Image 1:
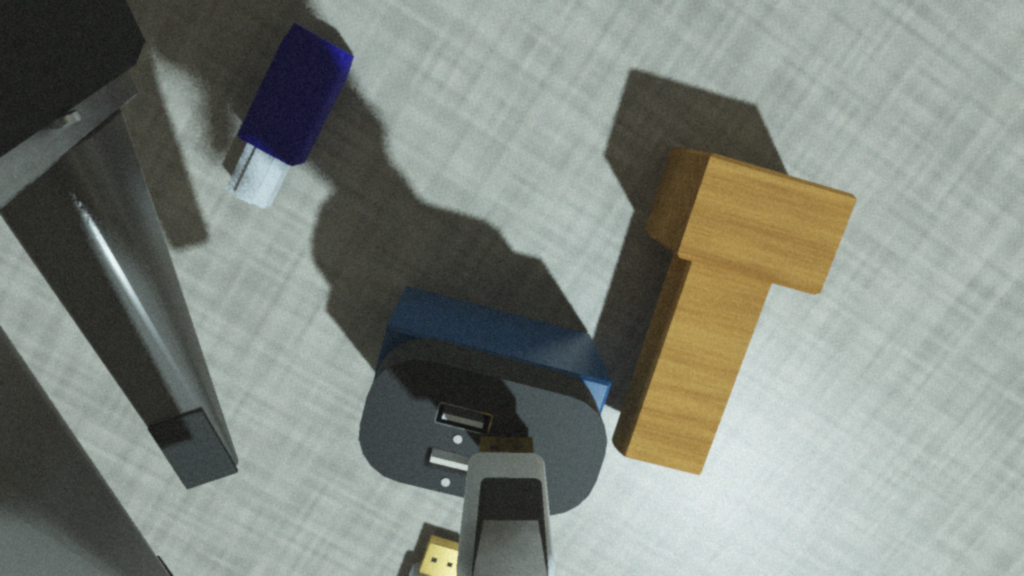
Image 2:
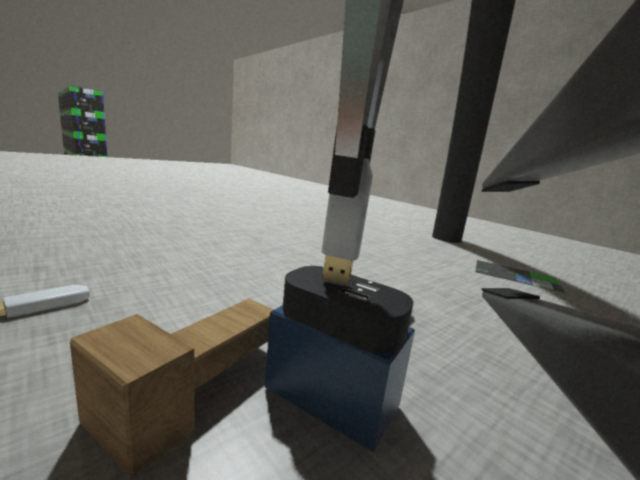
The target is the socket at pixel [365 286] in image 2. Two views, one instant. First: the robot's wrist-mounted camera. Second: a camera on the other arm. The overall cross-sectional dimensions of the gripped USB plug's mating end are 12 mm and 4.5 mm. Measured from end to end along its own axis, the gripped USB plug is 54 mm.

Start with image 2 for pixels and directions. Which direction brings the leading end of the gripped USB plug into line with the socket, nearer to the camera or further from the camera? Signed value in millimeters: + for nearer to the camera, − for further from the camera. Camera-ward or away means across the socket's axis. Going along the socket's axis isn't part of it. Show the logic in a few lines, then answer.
Image 2: leading end at (336, 280), socket at (365, 286)
Image 1: leading end at (506, 445), socket at (451, 462)
Let g be the gap along the axis, d the offset away from image 2's camera, and s the offset to the right in image 2
s ≈ -13.5 mm
In image 2 it looks 0.3 mm out along the axis: 0.92 g + 0.38 d + 0.02 s = 0.3
In image 1 it looks -4.9 mm out along the axis: 0.46 g + 0.86 d + 0.23 s = -4.9
Solving: g = 1.9 mm, d = -3.1 mm
Answer: -3.1

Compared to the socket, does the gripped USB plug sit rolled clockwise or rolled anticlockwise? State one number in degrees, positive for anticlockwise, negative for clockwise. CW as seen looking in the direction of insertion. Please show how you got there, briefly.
Across its leading end, its midline runs from (323, 277) to (349, 283)
Matched to the socket, that would run from (324, 276) to (347, 284)
So it's rolled about 15° anticlockwise
Answer: 15
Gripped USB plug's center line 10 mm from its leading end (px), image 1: (506, 465)
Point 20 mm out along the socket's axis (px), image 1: (446, 507)
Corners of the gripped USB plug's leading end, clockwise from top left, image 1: (480, 436), (532, 436), (532, 454), (480, 454)
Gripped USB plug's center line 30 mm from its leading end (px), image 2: (346, 214)
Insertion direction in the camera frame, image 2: [-0.10, 0.96, 0.27]
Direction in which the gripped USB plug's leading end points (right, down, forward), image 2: [-0.13, 0.95, 0.27]
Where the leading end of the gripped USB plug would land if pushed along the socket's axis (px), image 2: (335, 284)
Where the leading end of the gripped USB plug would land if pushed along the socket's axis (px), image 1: (506, 441)
